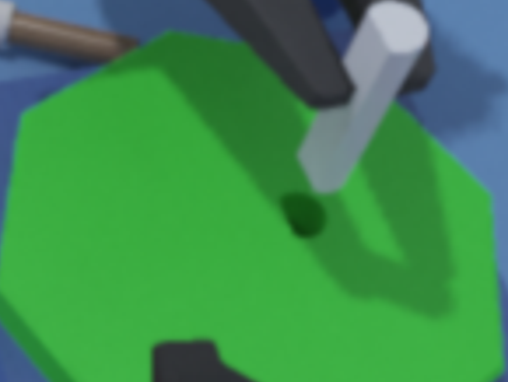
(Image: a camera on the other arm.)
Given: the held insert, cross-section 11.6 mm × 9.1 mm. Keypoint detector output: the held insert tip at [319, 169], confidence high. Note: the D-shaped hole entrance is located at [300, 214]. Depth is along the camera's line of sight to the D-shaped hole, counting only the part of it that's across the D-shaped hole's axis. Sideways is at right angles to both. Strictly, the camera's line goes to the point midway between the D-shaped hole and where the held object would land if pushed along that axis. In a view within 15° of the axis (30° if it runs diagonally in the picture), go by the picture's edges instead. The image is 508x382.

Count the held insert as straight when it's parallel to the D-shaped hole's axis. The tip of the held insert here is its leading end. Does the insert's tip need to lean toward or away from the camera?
It needs to lean toward the camera.
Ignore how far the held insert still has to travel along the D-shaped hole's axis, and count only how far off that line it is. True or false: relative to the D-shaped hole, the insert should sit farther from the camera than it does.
True
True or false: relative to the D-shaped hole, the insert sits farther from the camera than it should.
False
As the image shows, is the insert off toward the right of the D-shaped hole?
No
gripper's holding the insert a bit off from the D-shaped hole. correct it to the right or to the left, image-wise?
to the right
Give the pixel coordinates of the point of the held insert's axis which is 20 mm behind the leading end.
[349, 114]
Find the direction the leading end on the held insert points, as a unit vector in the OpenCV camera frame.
[-0.06, 0.46, 0.89]
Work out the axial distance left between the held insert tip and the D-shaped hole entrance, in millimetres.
27.6
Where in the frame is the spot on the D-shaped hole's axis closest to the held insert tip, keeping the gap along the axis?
[341, 147]
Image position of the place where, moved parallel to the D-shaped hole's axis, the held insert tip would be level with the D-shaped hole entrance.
[280, 236]
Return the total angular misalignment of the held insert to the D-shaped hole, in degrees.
3
